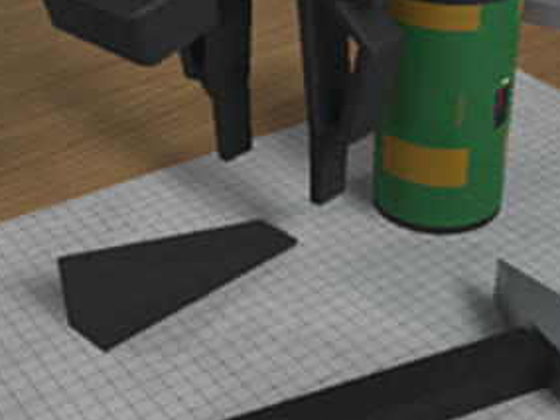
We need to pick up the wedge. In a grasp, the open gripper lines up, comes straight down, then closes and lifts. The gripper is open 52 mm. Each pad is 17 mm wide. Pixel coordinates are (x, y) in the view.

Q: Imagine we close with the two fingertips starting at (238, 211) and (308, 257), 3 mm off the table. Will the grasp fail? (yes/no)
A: no
